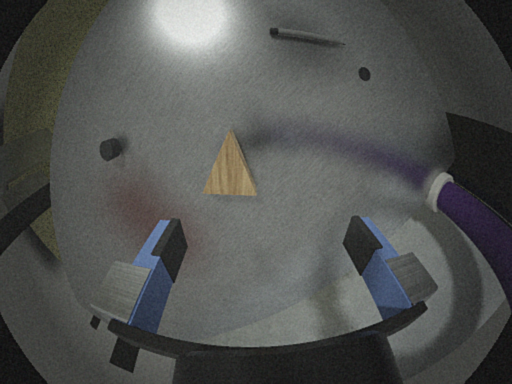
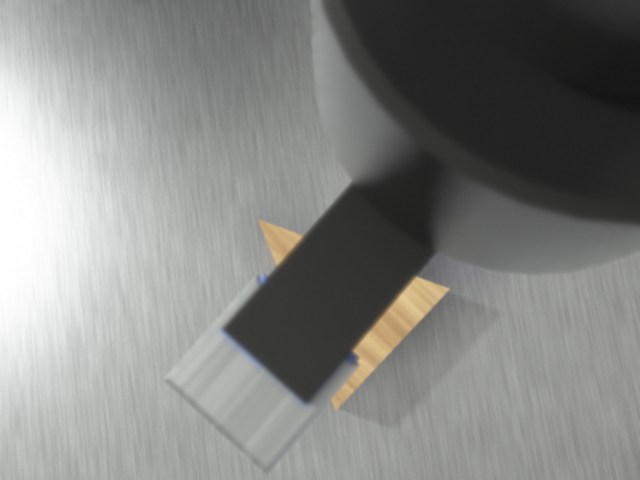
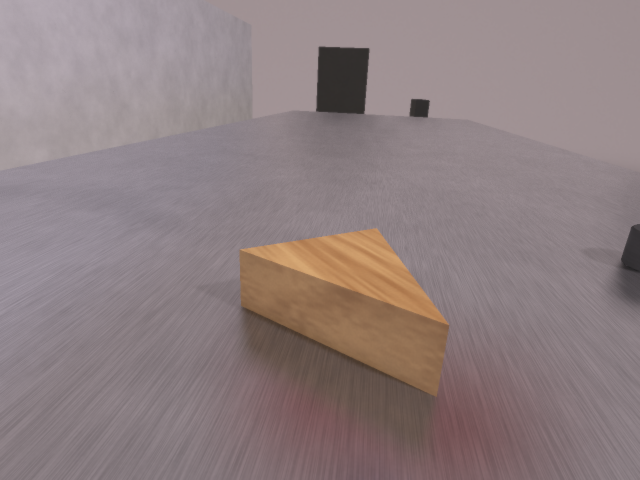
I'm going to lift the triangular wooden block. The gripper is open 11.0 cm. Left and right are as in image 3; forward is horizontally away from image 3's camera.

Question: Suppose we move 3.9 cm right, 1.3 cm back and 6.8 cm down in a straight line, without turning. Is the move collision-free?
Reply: Yes
